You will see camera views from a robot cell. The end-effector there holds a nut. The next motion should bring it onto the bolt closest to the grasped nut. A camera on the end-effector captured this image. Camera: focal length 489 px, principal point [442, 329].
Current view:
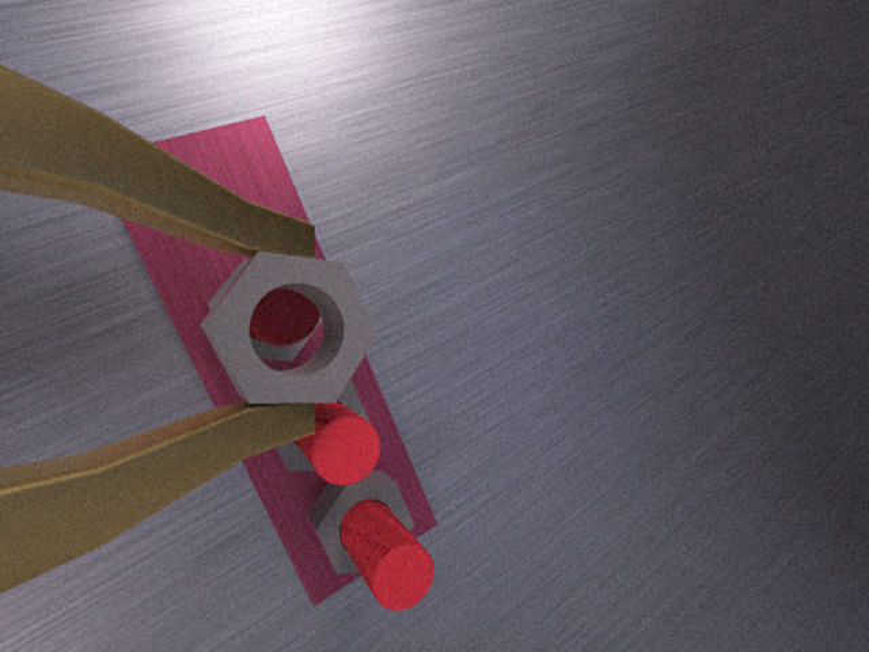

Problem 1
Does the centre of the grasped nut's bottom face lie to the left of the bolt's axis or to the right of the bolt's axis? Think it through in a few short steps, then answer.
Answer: Leading end at [282, 329], bolt at [284, 308]
Gap along the axis ≈ 5.6 mm
Pushed straight on, it lands at [280, 329]
Its miss has a component of 4.2 px to the left
Scale that way ≈ 4.01 px/mm
Offset = 4.2 / 4.01 = 1.0 mm
Answer: Left
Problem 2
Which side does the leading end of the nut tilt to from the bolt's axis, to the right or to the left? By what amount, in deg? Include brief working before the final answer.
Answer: Leading end at [282, 329]
10 mm back along its center line: [291, 329]
If it were straight, that would be at [288, 330]
The difference has a component of 3.4 px to the right
At about 4.48 px/mm, that's 3.4 / 4.48 = 0.8 mm
Its rear end leans asin(0.8 / 10) = 5° that way, so its leading end points to the left
Answer: 5° left
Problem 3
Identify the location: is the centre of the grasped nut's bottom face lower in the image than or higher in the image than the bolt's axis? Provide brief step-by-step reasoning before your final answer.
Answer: Leading end at [282, 329], bolt at [284, 308]
Gap along the axis ≈ 5.6 mm
Pushed straight on, it lands at [280, 329]
Its miss has a component of 20.6 px toward the bottom of the picture
Scale that way ≈ 3.84 px/mm
Offset = 20.6 / 3.84 = 5.4 mm
Answer: Lower
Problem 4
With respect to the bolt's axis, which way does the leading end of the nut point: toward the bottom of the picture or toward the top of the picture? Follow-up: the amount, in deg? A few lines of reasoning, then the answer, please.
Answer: Leading end at [282, 329]
10 mm back along its center line: [291, 329]
If it were straight, that would be at [288, 330]
The difference has a component of 0.7 px toward the top of the picture
At about 4.32 px/mm, that's 0.7 / 4.32 = 0.2 mm
Its rear end leans asin(0.2 / 10) = 1° that way, so its leading end points toward the bottom of the picture
Answer: 1° down
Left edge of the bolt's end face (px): [246, 308]
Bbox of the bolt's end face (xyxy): [246, 273, 319, 343]
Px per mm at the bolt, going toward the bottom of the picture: 3.8
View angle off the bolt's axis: 7°
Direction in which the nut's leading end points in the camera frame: [-0.49, 0.00, 0.87]
